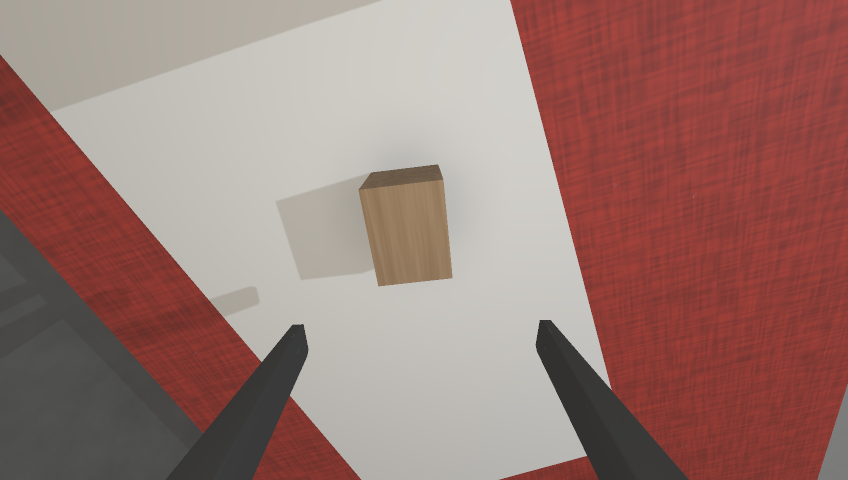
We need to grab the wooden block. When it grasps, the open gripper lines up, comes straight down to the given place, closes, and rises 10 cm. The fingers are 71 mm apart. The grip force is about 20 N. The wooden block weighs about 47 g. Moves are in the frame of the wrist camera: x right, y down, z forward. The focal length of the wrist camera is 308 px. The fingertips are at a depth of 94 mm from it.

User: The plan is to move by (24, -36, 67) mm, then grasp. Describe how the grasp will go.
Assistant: A finger hits the wooden block on the way in.

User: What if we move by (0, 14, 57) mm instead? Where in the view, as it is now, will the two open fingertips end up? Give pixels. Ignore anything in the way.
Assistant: (350, 328) and (494, 326)

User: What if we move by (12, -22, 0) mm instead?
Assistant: (346, 266) and (577, 262)

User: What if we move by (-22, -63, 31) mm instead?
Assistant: (279, 157) and (454, 155)

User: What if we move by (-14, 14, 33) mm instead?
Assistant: (301, 346) and (473, 343)
